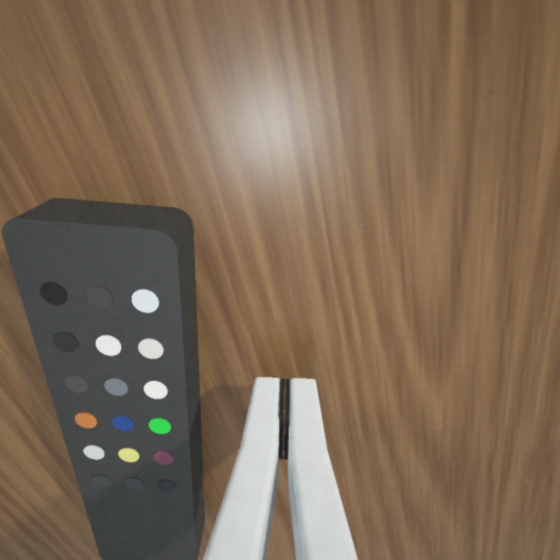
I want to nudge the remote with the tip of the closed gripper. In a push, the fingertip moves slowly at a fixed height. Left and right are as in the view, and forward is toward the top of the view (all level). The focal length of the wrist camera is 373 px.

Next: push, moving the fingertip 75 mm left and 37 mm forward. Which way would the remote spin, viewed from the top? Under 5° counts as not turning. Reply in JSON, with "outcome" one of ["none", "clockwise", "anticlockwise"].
{"outcome": "anticlockwise"}

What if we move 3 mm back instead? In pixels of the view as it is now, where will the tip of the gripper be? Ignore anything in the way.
(284, 407)

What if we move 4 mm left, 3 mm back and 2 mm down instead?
(273, 401)
